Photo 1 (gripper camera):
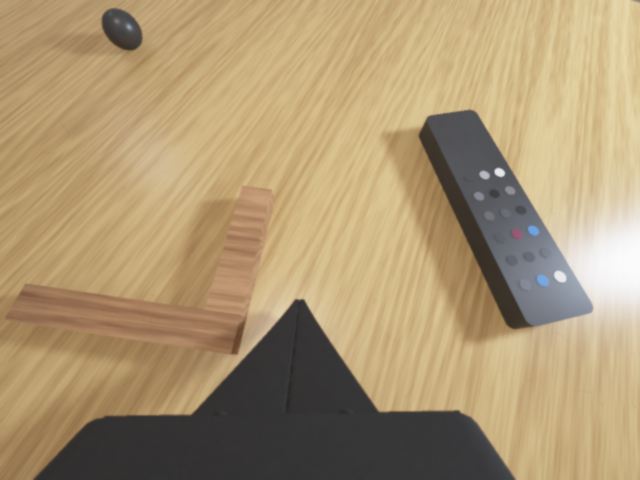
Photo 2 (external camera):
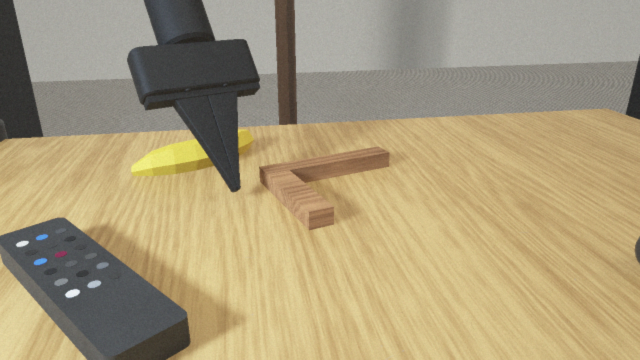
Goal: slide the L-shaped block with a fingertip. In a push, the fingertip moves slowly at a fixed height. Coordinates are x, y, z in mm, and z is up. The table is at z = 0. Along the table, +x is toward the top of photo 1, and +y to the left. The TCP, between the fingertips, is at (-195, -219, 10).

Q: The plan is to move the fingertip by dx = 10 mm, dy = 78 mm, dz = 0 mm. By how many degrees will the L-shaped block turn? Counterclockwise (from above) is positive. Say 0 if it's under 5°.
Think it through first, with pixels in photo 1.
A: The push goes from (299, 305) to (172, 288).
In photo 1, it goes mostly left.
The center of mass is at (180, 288).
The push's line passes through the center of mass.
Pushing left, through the center of mass, slides it with almost no turn.
Answer: 0

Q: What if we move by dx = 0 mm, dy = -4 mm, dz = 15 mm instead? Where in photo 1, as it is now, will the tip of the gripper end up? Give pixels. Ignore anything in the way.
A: (305, 301)

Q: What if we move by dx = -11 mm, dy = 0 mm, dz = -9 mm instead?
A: (300, 326)
